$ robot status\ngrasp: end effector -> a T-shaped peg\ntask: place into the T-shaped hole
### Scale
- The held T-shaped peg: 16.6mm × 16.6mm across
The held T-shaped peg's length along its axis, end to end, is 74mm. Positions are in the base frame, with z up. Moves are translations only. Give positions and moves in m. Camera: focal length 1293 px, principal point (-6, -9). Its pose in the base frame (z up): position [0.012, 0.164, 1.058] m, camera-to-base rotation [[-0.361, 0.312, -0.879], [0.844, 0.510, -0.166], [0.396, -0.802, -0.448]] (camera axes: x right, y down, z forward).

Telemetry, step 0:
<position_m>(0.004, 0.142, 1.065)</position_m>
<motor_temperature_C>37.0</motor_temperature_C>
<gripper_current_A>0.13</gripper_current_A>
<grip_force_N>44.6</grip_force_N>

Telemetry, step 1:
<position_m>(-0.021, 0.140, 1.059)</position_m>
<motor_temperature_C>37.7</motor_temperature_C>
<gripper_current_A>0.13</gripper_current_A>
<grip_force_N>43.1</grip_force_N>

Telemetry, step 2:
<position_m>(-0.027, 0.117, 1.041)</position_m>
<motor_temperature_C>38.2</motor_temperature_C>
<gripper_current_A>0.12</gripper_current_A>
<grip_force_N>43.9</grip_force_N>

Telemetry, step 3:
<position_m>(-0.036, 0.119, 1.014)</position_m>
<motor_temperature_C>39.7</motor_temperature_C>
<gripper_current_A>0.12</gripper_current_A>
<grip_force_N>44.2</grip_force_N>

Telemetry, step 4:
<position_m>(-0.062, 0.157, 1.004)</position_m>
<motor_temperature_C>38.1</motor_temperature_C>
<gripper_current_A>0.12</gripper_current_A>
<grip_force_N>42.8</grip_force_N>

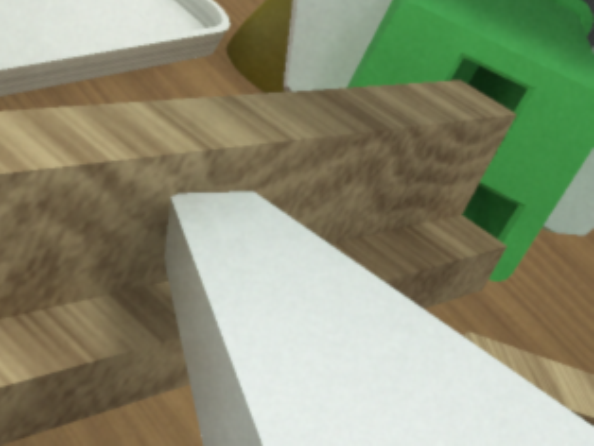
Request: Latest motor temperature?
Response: 38.1 C
